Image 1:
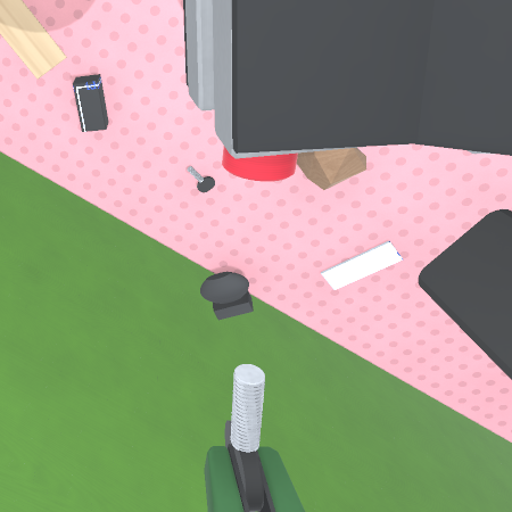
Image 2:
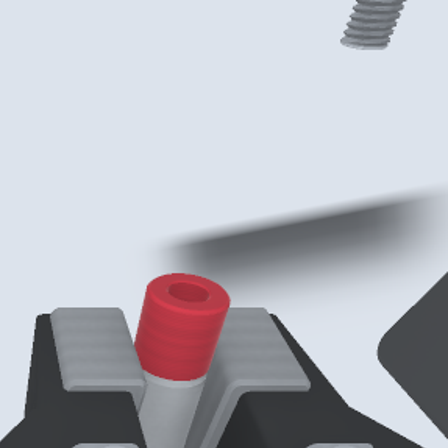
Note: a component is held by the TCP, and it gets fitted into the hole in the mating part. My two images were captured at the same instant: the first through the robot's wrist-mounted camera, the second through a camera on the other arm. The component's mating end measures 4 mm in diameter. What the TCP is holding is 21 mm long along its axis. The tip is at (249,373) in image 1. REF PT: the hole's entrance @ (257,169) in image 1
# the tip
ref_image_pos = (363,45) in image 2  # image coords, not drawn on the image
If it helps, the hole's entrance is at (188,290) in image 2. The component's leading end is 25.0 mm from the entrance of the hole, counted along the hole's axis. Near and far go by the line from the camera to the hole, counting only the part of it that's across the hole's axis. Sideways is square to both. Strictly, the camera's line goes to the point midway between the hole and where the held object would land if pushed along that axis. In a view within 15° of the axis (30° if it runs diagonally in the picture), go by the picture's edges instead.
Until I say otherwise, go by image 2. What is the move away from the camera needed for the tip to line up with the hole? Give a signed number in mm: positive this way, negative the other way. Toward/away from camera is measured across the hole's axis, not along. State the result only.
-5.5

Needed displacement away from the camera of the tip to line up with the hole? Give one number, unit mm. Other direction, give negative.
-5.5

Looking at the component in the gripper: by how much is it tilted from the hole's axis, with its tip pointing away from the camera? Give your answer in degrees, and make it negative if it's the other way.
3

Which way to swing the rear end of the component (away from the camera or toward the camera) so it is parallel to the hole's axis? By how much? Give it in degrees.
3° away

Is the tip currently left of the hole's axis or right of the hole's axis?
Right
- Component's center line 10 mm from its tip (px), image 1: (245,430)
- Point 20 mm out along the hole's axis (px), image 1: (240,297)
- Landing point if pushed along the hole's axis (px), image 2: (274,287)
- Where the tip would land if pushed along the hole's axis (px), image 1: (274,201)
